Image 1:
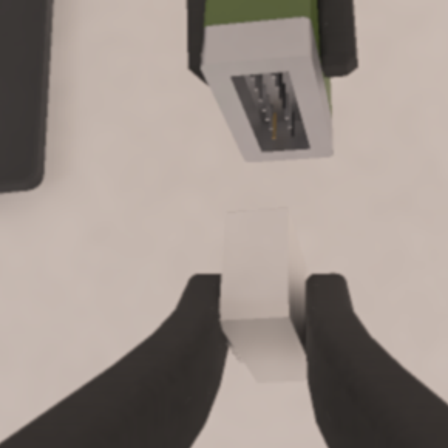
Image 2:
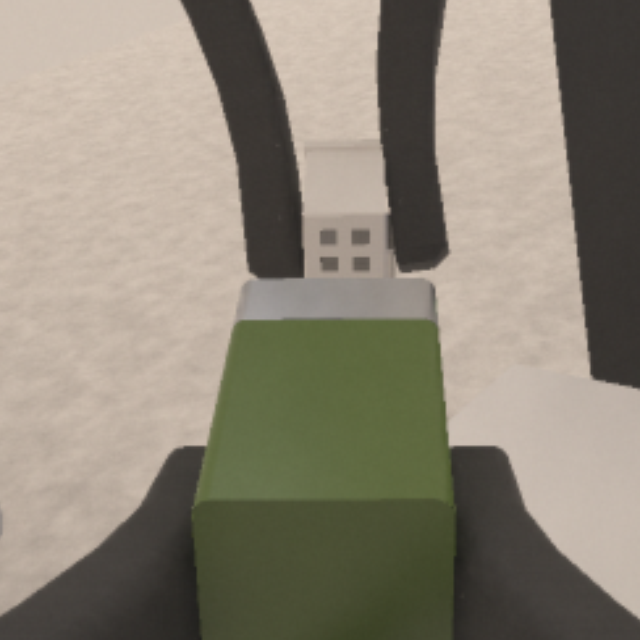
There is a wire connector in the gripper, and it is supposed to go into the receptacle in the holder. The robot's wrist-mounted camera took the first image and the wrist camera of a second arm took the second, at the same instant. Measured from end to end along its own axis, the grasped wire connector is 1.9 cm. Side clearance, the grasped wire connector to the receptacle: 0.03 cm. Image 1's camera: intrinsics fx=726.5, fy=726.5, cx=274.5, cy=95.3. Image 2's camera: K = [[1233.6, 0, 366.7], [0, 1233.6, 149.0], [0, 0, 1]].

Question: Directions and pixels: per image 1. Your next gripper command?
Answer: Tilt the wire connector's back end 6 deg away from the viewer, pivoting on its leading end. Then push it straight in.

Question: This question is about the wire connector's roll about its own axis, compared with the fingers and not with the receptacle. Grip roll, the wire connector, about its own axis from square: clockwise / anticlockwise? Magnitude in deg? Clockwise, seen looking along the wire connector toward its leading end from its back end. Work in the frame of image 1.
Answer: Anticlockwise, 8 deg
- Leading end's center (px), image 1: (272, 249)
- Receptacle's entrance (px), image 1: (273, 115)
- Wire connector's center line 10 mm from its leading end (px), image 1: (272, 300)
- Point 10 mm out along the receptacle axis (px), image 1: (273, 158)
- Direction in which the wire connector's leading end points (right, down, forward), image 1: [0.01, -0.80, 0.60]
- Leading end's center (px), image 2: (346, 316)
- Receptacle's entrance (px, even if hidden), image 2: (341, 444)
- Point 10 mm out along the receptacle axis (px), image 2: (343, 395)
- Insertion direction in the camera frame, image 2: [-0.01, 0.37, -0.93]
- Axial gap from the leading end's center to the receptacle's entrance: 29.1 mm
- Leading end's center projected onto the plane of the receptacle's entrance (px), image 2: (339, 443)
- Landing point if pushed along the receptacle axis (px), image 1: (274, 115)

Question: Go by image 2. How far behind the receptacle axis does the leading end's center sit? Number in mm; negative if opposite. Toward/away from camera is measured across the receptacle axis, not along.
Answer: -0.2
